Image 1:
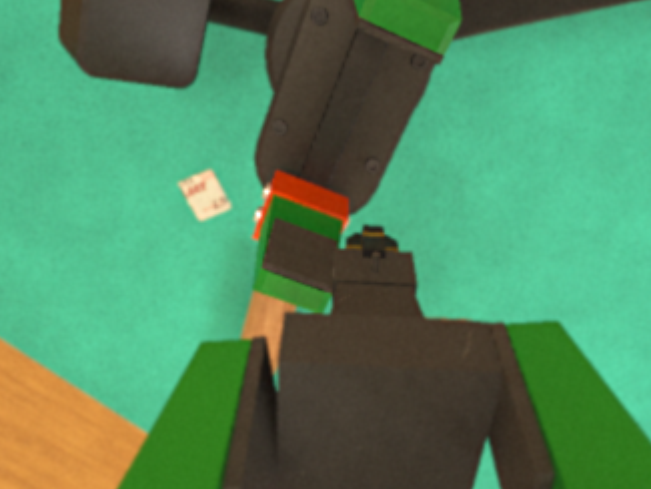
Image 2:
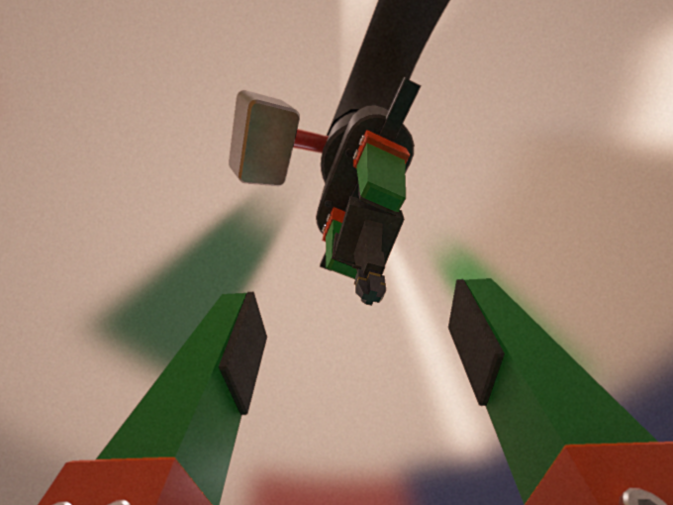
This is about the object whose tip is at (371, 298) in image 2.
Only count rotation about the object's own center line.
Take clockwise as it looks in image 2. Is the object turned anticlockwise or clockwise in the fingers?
Anticlockwise
